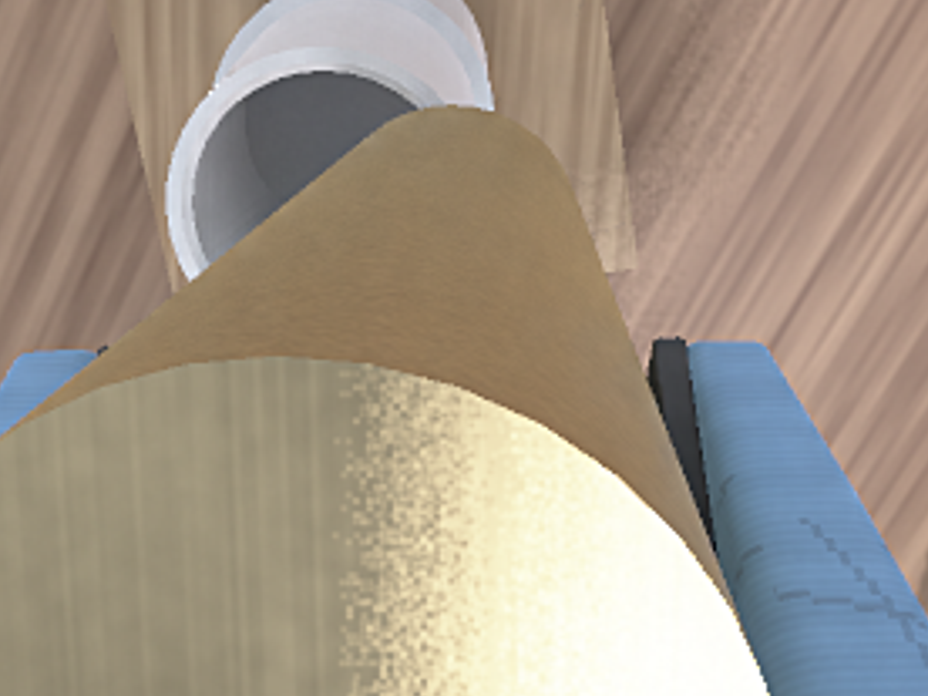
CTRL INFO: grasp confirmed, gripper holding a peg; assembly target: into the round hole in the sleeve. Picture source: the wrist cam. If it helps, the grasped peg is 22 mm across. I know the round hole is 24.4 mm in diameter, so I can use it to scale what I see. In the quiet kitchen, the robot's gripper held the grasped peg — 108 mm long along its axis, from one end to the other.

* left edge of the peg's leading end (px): [325, 233]
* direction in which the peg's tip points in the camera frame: [0.05, -0.23, 0.97]
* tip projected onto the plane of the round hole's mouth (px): [452, 215]
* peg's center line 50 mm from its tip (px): [423, 344]
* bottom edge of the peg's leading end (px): [451, 359]
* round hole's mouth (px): [325, 208]
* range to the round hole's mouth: 15.1 cm

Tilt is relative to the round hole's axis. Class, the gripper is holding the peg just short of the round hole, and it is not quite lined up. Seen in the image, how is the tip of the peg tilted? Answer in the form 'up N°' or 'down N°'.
down 6°

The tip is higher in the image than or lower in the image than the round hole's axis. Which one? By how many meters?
lower, 0.0006 m

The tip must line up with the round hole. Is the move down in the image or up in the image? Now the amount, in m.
up, 0.0006 m
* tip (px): [452, 234]

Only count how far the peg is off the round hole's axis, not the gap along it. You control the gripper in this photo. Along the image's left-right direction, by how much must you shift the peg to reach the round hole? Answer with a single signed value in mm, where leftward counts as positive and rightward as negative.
+11.4 mm
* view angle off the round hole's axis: 13°

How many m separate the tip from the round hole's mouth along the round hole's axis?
Unclear from nearly end-on: about 0.0000 to 0.0110 m. A side view would help.

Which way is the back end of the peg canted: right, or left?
It's canted left.

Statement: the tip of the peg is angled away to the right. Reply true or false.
true
